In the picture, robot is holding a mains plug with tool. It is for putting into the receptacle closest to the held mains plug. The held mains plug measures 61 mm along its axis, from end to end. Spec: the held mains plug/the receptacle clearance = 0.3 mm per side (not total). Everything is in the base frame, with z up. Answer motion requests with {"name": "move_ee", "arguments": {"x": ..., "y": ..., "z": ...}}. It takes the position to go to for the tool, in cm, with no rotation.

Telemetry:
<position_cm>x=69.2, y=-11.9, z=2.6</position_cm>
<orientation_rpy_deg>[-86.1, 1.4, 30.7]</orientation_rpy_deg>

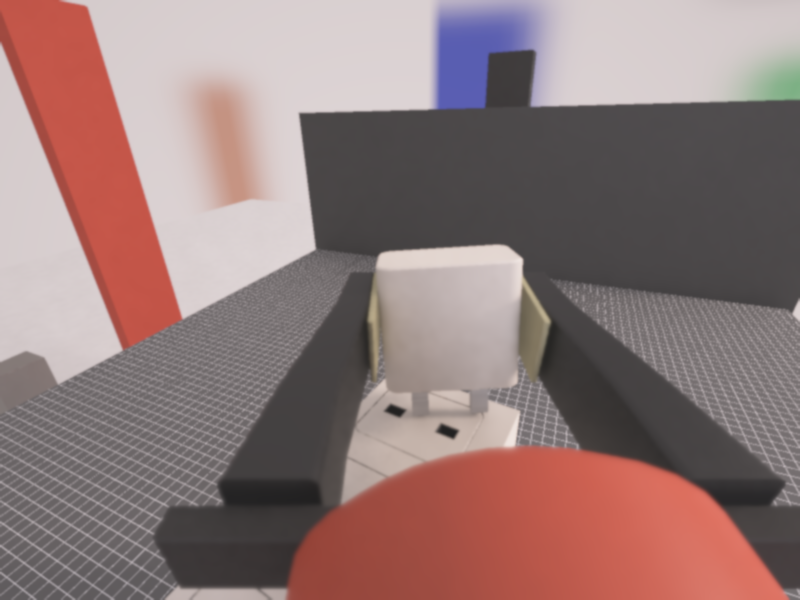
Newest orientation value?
[-86.1, 1.4, 30.7]

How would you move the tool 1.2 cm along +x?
{"name": "move_ee", "arguments": {"x": 70.4, "y": -11.9, "z": 2.6}}
